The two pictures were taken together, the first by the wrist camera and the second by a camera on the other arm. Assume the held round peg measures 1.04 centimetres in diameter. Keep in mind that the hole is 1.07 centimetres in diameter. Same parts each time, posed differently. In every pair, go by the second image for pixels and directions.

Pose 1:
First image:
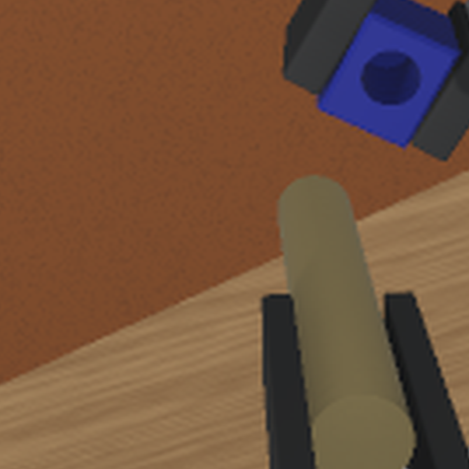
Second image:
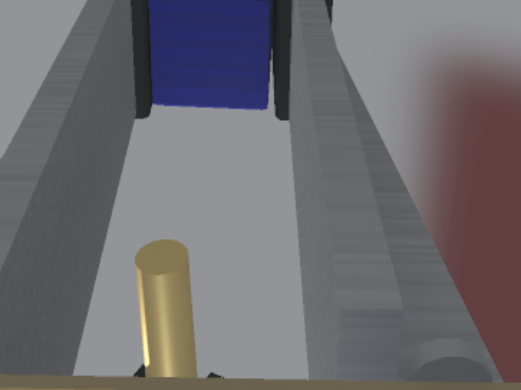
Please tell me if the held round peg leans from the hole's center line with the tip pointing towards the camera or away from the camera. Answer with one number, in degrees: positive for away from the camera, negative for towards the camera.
7
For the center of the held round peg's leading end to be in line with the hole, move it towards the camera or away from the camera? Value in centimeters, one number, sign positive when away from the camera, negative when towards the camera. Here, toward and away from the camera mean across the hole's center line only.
-0.81
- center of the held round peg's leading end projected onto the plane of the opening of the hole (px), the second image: x=153, y=55

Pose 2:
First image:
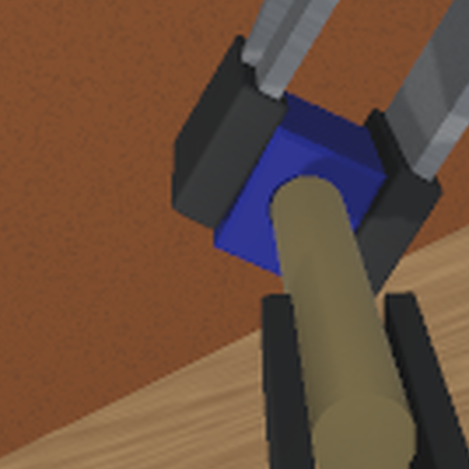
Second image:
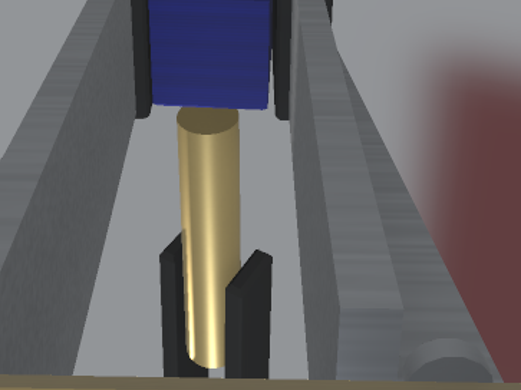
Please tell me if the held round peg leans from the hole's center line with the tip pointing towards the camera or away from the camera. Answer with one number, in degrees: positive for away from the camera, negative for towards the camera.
0
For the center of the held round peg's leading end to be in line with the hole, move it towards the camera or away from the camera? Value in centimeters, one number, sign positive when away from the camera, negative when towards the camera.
0.21
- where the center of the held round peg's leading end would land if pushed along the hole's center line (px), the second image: x=207, y=84

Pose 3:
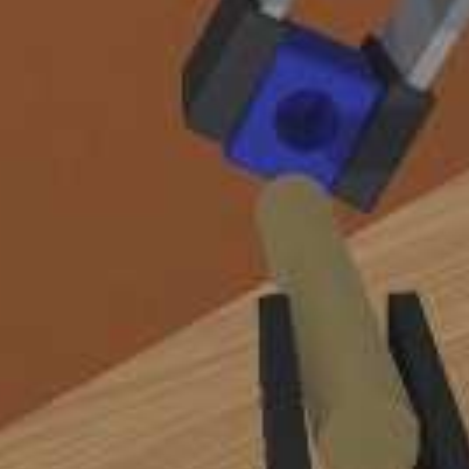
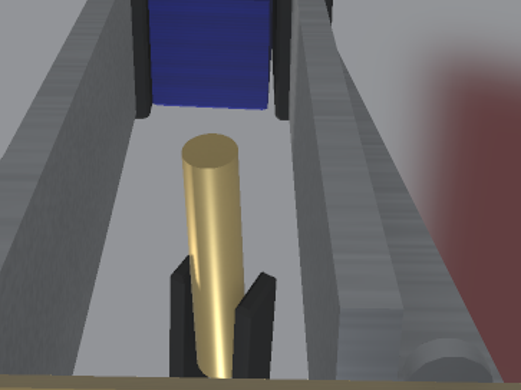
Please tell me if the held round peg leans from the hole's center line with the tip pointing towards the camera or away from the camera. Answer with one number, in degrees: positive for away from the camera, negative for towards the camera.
1
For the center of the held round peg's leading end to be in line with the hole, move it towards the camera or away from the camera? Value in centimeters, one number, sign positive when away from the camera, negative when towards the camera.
-0.67
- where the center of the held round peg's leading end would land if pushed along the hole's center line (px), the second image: x=208, y=57

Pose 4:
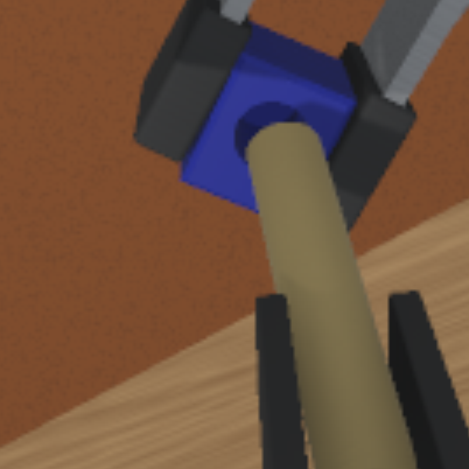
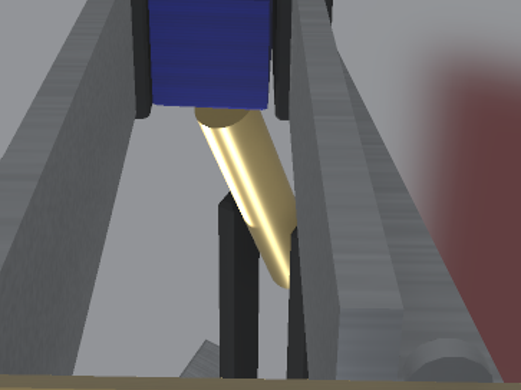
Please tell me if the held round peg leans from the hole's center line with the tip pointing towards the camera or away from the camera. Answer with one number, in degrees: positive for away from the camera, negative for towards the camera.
-14
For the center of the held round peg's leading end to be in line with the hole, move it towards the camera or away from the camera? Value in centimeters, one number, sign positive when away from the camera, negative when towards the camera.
0.07
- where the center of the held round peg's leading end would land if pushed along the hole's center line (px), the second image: x=223, y=79
